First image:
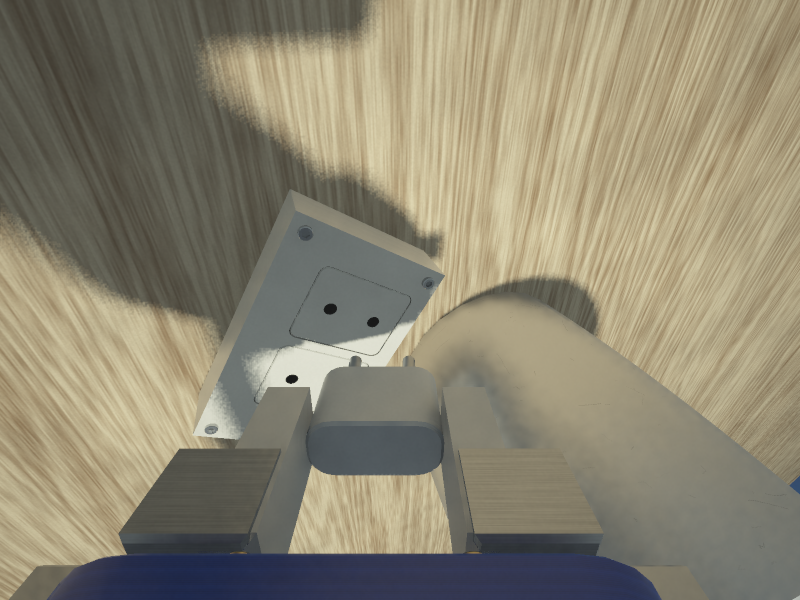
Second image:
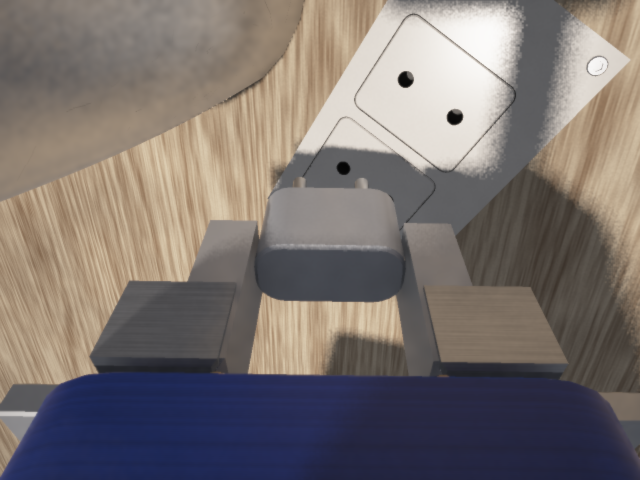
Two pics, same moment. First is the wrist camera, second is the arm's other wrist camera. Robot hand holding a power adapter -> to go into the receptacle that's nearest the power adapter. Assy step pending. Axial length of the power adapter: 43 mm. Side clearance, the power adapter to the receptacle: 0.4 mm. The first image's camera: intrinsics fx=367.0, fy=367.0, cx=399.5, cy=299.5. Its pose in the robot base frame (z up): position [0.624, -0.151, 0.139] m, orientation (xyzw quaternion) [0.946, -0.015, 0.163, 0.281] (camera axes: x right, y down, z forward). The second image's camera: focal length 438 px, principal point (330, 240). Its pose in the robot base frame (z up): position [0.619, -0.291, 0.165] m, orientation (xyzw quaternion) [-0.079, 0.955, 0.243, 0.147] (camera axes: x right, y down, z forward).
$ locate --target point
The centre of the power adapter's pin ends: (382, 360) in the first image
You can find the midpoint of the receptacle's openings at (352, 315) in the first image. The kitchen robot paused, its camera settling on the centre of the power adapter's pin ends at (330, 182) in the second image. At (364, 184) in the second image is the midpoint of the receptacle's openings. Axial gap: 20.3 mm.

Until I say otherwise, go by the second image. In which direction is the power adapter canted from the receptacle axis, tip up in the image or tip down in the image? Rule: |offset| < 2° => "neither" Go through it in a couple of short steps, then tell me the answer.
Tip at (330, 182)
30 mm back along its center line: (330, 243)
If it were straight, that would be at (293, 222)
The difference has a component of 19.6 px down in the image
At about 3.51 px/mm, that's 19.6 / 3.51 = 5.6 mm
Its back end leans asin(5.6 / 30) = 11° that way, so its tip points up in the image
Final answer: up

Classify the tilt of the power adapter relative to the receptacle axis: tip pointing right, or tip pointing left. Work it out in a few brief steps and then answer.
Tip at (330, 182)
30 mm back along its center line: (330, 243)
If it were straight, that would be at (293, 222)
The difference has a component of 34.4 px right
At about 3.72 px/mm, that's 34.4 / 3.72 = 9.2 mm
Its back end leans asin(9.2 / 30) = 18° that way, so its tip points left
Final answer: left

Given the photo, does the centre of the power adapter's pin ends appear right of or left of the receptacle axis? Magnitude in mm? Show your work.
Tip at (330, 182), receptacle at (364, 184)
Gap along the axis ≈ 20.3 mm
Pushed straight in, it lands at (349, 163)
Its miss has a component of 16.3 px left
Scale that way ≈ 2.77 px/mm
Offset = 16.3 / 2.77 = 5.9 mm
Final answer: 5.9 mm left

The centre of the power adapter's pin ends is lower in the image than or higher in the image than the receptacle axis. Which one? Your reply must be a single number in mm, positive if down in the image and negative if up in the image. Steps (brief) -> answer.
Tip at (330, 182), receptacle at (364, 184)
Gap along the axis ≈ 20.3 mm
Pushed straight in, it lands at (349, 163)
Its miss has a component of 19.4 px up in the image
Scale that way ≈ 2.73 px/mm
Offset = 19.4 / 2.73 = 7.1 mm
Final answer: -7.1

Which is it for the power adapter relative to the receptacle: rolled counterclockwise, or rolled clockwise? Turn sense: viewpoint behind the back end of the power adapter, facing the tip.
counterclockwise
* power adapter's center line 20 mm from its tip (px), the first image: (379, 395)
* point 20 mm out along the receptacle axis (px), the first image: (364, 348)
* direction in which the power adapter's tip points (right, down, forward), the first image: [0.00, -0.40, 0.92]
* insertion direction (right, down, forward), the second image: [0.32, -0.44, 0.84]
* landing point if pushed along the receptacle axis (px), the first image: (368, 327)
